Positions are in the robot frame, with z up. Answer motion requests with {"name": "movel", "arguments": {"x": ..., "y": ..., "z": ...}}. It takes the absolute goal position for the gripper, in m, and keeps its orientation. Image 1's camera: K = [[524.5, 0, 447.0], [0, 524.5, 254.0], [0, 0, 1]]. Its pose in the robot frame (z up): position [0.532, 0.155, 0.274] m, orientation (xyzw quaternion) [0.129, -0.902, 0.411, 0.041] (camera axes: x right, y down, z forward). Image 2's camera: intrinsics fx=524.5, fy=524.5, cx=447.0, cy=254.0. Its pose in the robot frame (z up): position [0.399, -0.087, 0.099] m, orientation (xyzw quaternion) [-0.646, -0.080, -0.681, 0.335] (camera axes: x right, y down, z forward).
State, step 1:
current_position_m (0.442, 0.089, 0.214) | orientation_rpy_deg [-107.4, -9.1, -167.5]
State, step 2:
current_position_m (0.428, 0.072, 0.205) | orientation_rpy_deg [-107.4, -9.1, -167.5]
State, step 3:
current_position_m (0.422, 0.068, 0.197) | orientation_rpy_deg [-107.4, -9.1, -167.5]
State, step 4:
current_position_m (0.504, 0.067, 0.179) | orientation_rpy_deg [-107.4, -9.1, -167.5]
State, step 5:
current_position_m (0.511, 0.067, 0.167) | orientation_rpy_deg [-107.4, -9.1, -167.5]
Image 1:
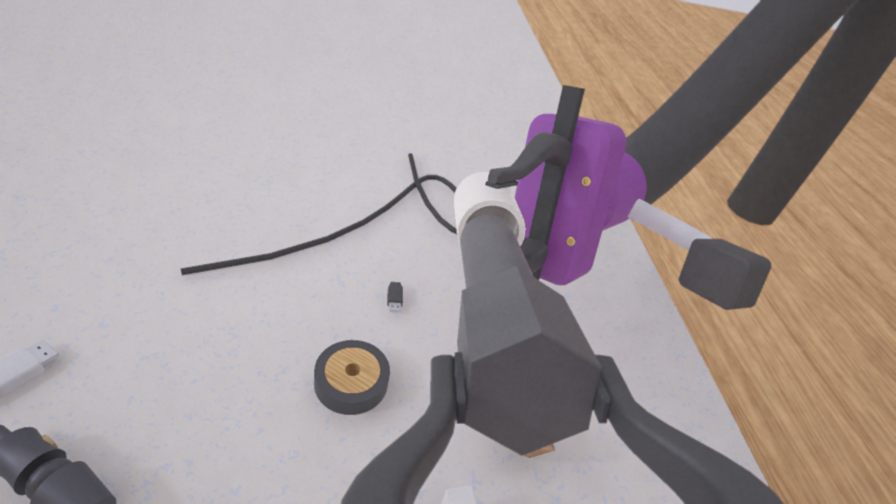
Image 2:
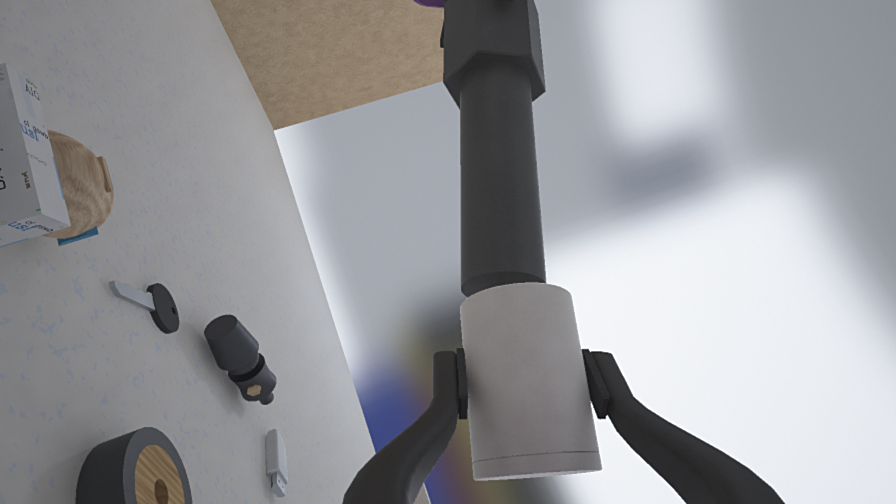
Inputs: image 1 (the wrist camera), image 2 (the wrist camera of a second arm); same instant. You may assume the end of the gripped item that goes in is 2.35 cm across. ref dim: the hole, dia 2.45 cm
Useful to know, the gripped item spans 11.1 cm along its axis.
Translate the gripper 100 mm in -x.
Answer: {"name": "movel", "arguments": {"x": 0.411, "y": 0.067, "z": 0.167}}
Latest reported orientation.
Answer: [-107.4, -9.1, -167.5]
